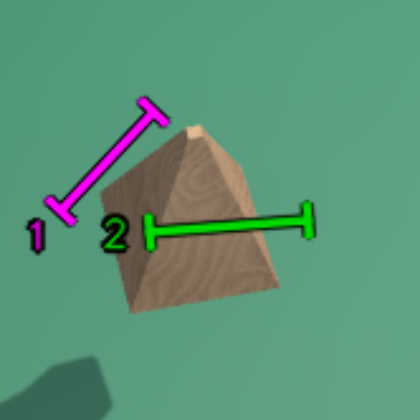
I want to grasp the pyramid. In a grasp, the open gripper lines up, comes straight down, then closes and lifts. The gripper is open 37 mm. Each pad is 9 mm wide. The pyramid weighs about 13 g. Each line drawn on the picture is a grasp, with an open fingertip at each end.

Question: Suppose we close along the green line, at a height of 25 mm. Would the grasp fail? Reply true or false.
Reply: true
